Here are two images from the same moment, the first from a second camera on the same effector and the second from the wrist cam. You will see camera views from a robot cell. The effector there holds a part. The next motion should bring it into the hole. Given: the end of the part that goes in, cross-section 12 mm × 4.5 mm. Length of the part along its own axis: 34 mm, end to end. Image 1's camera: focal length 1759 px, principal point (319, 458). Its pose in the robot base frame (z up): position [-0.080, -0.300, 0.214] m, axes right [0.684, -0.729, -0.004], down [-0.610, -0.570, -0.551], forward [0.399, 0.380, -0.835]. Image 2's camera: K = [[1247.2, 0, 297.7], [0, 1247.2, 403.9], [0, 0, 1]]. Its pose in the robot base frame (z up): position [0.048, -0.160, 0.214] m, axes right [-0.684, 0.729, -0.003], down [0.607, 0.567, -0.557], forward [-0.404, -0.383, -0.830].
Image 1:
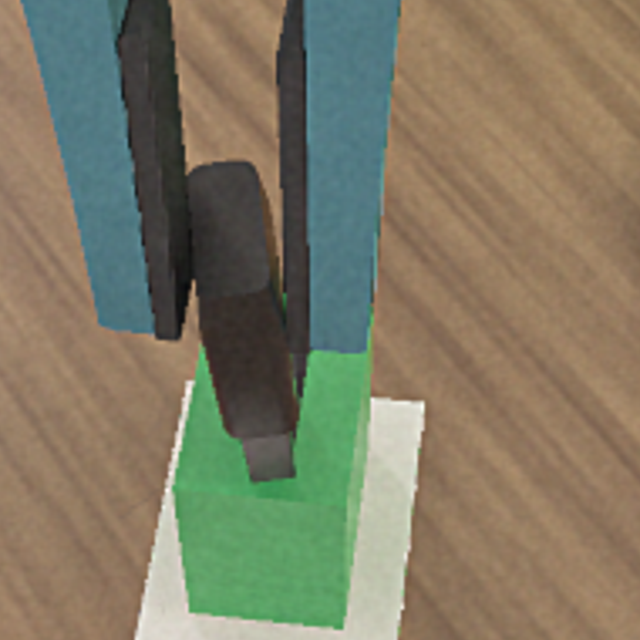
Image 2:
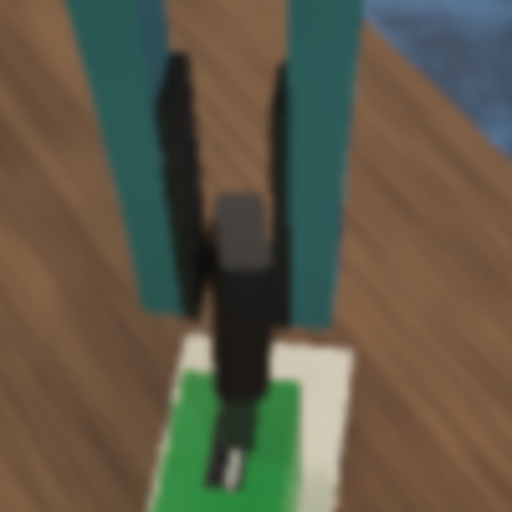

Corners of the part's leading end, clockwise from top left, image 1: (239, 377), (284, 371), (297, 478), (250, 484)
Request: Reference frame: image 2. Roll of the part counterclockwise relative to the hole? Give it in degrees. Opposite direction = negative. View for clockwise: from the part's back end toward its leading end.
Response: 13
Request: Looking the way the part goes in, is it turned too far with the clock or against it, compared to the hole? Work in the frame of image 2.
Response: Against it
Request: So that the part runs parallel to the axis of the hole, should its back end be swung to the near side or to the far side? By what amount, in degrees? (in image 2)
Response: Near side, 6°
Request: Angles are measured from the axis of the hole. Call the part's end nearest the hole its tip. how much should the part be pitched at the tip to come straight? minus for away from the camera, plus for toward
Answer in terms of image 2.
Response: -6°
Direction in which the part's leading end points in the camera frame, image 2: [-0.06, 0.64, 0.77]
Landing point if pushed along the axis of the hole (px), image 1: (268, 432)
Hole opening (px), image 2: (229, 448)
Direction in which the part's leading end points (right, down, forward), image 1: [0.07, 0.46, 0.89]
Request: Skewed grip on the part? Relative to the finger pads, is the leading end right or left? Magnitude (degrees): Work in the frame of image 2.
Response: Left, 3°
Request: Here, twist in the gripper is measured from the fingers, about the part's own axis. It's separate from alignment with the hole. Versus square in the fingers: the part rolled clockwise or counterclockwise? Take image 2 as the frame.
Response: Counterclockwise
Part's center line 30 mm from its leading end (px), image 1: (233, 254)
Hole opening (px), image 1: (276, 395)
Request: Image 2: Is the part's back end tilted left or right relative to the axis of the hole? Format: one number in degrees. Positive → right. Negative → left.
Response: 4
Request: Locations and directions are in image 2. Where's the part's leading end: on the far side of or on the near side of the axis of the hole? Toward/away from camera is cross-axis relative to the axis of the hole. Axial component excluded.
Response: Far side
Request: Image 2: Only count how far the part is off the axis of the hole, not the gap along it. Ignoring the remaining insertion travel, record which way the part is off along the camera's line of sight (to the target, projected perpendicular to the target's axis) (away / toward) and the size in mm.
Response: Away, 4.4 mm
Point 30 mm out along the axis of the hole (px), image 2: (216, 309)
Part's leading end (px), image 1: (267, 427)
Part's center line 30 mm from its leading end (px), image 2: (241, 255)
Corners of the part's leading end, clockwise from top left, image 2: (215, 384), (248, 382), (256, 451), (222, 453)
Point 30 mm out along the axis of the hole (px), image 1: (267, 190)
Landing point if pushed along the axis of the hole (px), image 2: (235, 420)
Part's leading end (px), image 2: (235, 417)
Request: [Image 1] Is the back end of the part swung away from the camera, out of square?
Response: No
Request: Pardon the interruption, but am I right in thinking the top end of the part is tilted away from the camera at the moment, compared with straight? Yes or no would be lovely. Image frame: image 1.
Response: No
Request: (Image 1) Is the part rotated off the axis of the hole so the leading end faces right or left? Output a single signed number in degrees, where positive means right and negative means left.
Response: 4
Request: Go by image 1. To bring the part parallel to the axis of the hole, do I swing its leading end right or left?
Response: Left
